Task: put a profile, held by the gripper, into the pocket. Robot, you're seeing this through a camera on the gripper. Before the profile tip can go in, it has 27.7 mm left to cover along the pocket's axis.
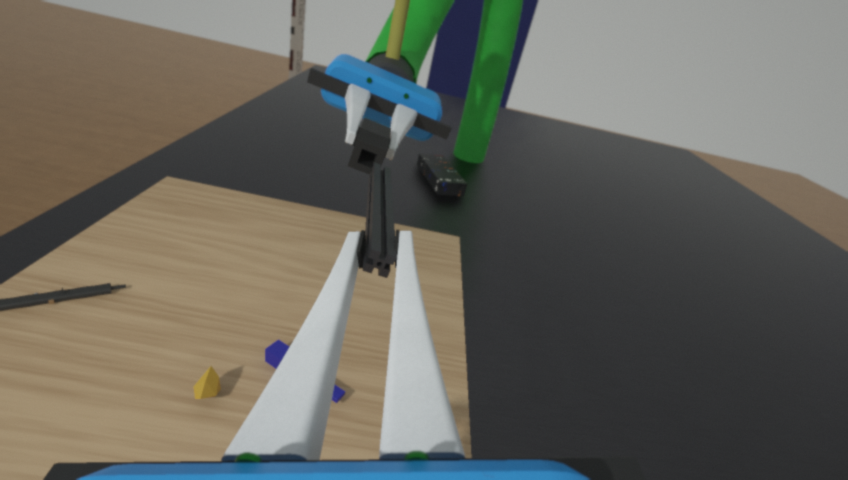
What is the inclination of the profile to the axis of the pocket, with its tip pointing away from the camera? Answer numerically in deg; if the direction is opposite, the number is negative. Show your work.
Tip at (379, 172)
50 mm back along its center line: (379, 207)
If it were straight, that would be at (371, 215)
The difference has a component of 9.7 px toward the camera
At about 1.76 px/mm, that's 9.7 / 1.76 = 5.5 mm
Its tail end leans asin(5.5 / 50) = 6° that way, so its tip points away from the camera
So: 6
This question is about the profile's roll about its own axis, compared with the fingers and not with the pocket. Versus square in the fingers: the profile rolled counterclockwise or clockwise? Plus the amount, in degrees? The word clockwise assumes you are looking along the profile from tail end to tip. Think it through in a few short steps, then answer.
Across its tip, its midline runs from (371, 170) to (387, 175)
Square in the fingers, that would run from (371, 173) to (388, 172)
So it's rolled about 25° clockwise
So: 25° clockwise
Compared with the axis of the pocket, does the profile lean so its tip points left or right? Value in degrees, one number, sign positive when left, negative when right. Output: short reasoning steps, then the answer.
Tip at (379, 172)
50 mm back along its center line: (379, 207)
If it were straight, that would be at (371, 215)
The difference has a component of 6.0 px right
At about 2.05 px/mm, that's 6.0 / 2.05 = 2.9 mm
Its tail end leans asin(2.9 / 50) = 3° that way, so its tip points left
So: 3
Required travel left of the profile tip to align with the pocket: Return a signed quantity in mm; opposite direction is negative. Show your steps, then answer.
Tip at (379, 172), pocket at (367, 158)
Gap along the axis ≈ 27.7 mm
Pushed straight in, it lands at (383, 155)
Its miss has a component of 14.8 px right
Scale that way ≈ 1.56 px/mm
Offset = 14.8 / 1.56 = 9.5 mm
So: 9.5
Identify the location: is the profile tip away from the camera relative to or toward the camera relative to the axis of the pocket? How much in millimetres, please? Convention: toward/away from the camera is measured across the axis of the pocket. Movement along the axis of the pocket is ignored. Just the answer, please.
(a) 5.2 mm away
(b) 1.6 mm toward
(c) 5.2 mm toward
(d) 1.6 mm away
c
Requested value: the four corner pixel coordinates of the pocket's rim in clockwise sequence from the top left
(361, 148), (377, 154), (372, 168), (357, 162)
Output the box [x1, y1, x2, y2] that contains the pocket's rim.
[357, 148, 377, 168]
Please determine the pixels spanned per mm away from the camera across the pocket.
1.4
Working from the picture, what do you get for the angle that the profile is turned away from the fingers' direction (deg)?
8
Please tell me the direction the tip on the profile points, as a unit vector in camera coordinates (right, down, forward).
[-0.09, -0.48, 0.87]
